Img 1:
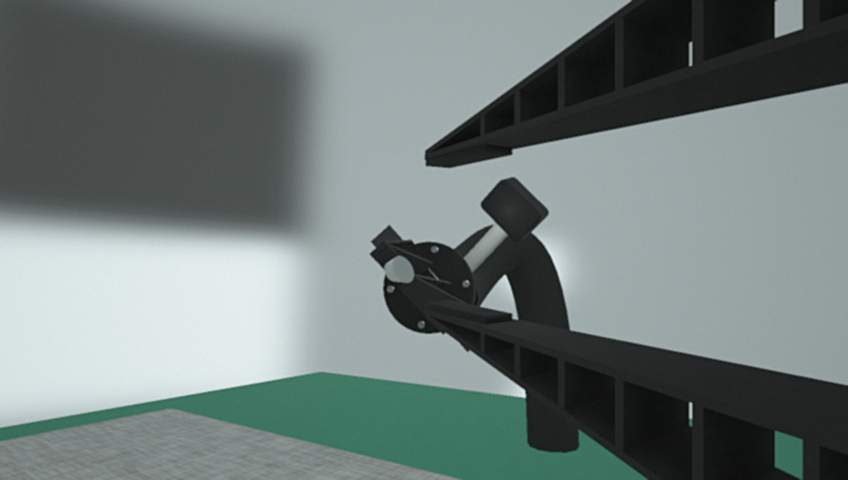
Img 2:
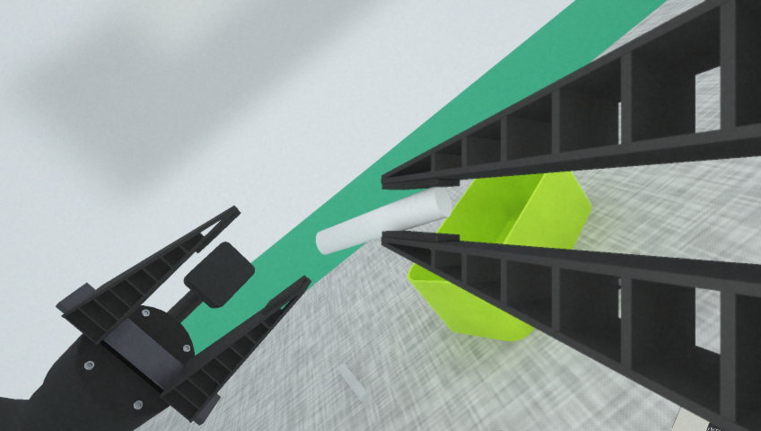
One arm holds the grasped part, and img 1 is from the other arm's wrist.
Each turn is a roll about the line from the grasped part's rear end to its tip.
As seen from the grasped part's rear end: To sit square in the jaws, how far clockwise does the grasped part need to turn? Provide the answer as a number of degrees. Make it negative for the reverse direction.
11
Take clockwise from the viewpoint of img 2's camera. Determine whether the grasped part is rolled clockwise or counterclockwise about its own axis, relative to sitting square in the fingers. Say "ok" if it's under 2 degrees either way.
counterclockwise
